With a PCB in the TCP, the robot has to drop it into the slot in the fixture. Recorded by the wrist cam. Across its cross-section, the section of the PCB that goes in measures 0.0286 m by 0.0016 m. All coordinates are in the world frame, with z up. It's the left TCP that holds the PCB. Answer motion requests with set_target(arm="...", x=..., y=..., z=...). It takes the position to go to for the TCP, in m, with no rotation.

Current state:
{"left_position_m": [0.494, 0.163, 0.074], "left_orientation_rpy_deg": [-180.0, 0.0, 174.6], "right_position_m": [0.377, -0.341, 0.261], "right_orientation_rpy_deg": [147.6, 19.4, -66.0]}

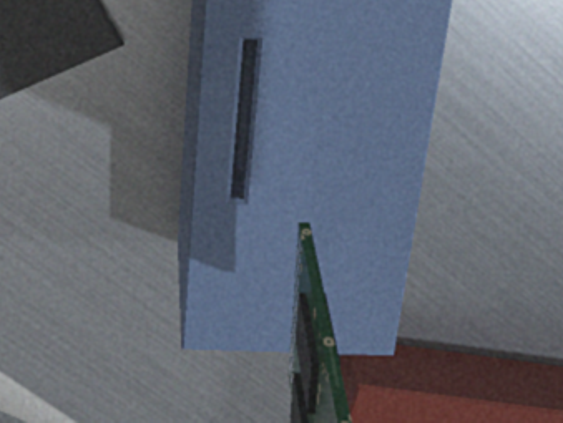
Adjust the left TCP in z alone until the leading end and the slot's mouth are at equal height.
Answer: set_target(arm="left", x=0.494, y=0.163, z=0.056)
